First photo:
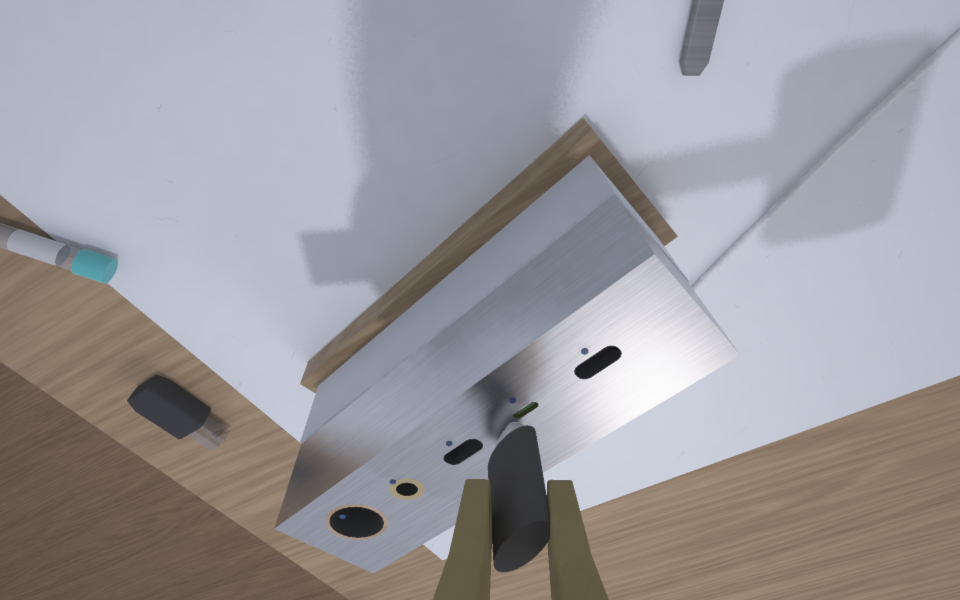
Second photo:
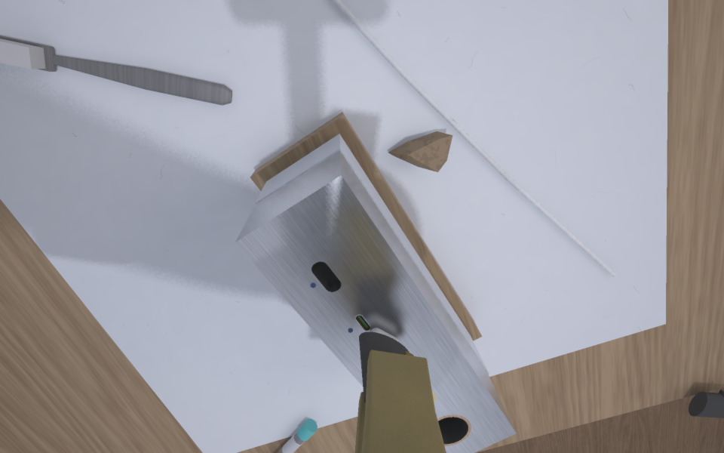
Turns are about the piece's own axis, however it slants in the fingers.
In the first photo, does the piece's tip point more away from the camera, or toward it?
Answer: Away
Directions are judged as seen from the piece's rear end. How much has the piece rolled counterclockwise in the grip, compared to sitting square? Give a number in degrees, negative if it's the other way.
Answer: -27
